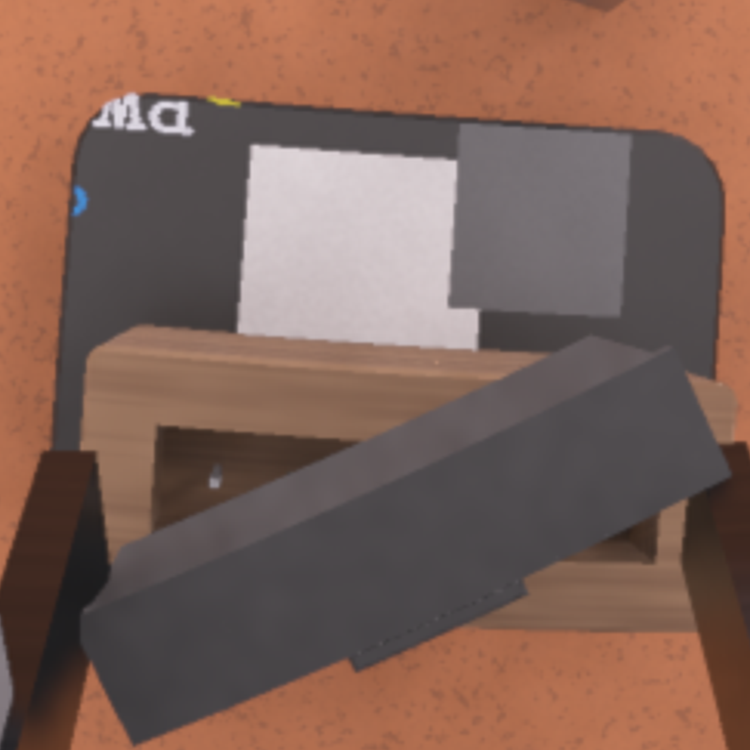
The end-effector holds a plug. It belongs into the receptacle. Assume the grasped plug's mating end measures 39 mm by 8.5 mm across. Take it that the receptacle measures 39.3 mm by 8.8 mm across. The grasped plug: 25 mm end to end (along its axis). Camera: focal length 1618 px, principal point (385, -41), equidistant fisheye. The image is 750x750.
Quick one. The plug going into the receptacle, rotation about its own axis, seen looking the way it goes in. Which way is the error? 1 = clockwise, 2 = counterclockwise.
2
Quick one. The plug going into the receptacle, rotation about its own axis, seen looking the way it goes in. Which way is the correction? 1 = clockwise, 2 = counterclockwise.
1
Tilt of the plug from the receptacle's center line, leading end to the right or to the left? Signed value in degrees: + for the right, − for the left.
0
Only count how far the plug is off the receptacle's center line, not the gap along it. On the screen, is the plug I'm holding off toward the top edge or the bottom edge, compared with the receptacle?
top
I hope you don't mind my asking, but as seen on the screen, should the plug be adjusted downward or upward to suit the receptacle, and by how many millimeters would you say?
Downward, 0.8 mm
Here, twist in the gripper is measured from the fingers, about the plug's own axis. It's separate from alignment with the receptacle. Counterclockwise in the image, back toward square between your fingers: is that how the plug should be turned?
No
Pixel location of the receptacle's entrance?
(409, 499)
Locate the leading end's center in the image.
(380, 493)
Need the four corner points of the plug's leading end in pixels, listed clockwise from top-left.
(122, 545), (590, 334), (635, 433), (169, 644)
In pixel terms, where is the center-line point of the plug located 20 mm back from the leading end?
(399, 541)
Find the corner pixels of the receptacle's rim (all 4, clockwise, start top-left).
(156, 424), (664, 454), (655, 564), (148, 537)
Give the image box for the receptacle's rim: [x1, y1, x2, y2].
[148, 424, 664, 564]
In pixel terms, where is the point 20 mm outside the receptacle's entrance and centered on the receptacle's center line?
(432, 547)
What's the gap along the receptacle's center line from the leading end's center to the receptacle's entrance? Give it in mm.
Hard to tell from nearly end-on: about 0 to 8 mm. A look from the side would help.
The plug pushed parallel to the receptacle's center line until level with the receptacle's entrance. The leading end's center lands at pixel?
(379, 490)
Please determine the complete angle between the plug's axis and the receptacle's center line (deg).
0°
